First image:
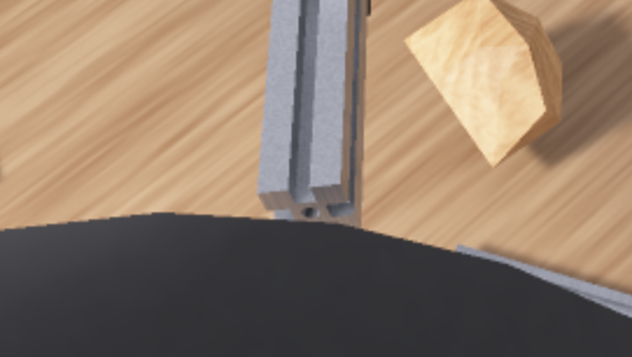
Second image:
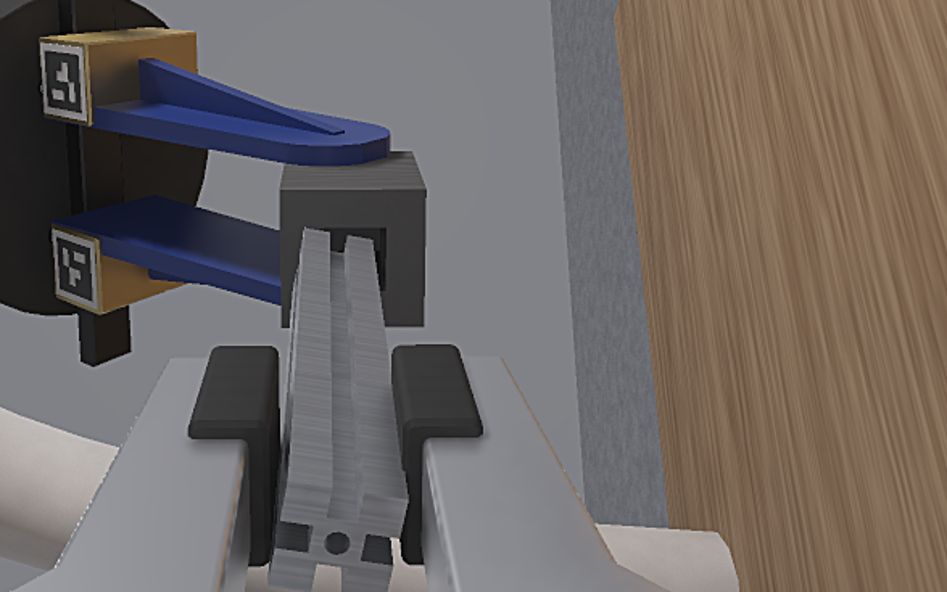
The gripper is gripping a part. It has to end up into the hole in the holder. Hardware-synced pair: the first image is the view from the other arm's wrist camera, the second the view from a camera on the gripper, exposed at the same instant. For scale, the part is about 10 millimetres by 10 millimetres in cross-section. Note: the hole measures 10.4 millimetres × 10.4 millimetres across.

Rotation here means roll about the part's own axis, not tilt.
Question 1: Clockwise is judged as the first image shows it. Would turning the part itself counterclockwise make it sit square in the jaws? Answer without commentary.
No
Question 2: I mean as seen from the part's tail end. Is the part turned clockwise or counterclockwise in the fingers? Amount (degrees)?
10.7° clockwise
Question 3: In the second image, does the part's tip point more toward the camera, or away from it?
Away
